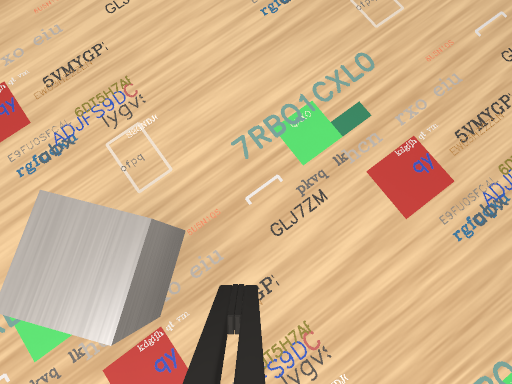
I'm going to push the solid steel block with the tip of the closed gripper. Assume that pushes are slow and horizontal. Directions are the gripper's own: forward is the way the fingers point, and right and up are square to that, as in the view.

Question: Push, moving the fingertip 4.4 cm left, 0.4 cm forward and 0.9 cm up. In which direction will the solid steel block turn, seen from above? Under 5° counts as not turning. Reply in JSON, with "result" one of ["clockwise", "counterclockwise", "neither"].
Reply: {"result": "neither"}

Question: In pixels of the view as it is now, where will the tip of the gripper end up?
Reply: (142, 268)
